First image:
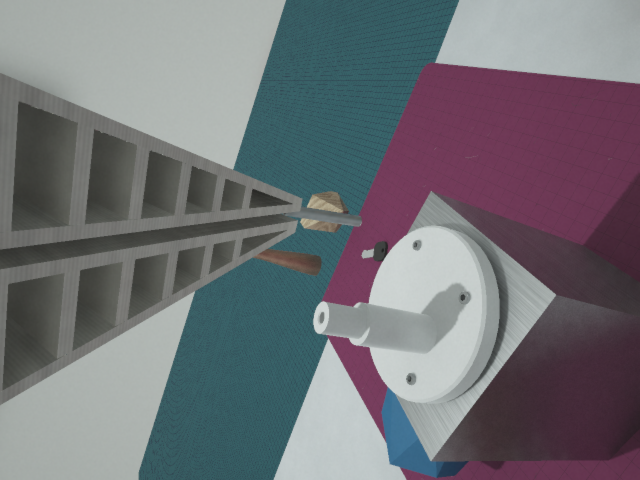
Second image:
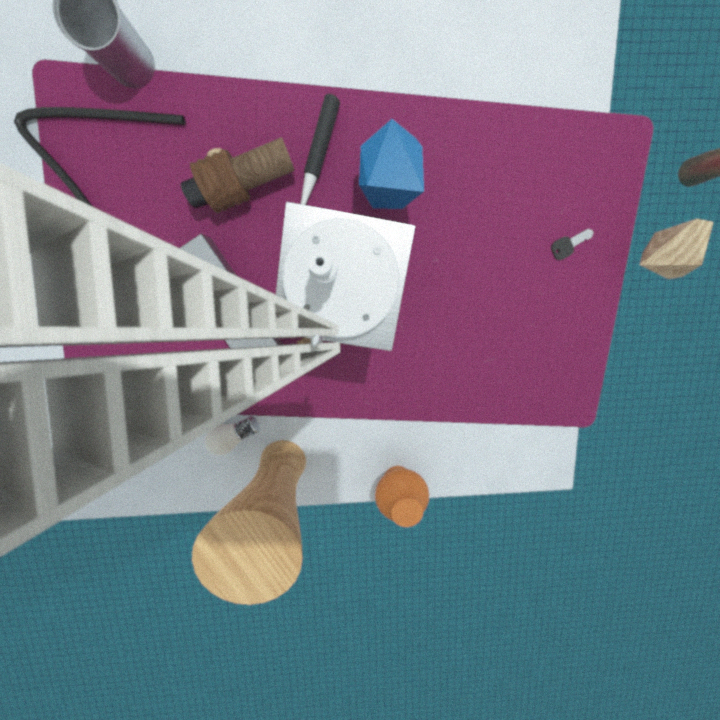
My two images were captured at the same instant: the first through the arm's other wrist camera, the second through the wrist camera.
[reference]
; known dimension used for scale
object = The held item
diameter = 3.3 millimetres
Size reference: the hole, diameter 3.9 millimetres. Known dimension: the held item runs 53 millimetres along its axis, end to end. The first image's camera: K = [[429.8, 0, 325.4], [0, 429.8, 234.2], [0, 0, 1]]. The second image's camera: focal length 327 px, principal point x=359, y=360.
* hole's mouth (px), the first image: x=321, y=317
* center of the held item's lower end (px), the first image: x=360, y=221
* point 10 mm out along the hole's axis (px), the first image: x=293, y=312
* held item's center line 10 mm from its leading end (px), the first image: x=329, y=216
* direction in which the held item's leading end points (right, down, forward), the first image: [0.92, 0.13, 0.36]
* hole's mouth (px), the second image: x=319, y=261
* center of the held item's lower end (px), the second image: x=319, y=339
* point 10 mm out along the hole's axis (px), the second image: x=318, y=259
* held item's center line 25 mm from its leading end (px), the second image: x=318, y=339
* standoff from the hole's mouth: 0 mm
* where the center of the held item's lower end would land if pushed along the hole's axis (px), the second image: x=319, y=339
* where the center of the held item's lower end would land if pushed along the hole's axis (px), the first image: x=360, y=221

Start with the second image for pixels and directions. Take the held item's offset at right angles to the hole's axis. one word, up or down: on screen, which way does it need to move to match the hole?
up

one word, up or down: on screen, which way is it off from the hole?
down

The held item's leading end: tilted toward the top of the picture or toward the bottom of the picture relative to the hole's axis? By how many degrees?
down, 7°

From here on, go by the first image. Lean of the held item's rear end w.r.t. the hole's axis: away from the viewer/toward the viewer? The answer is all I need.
away
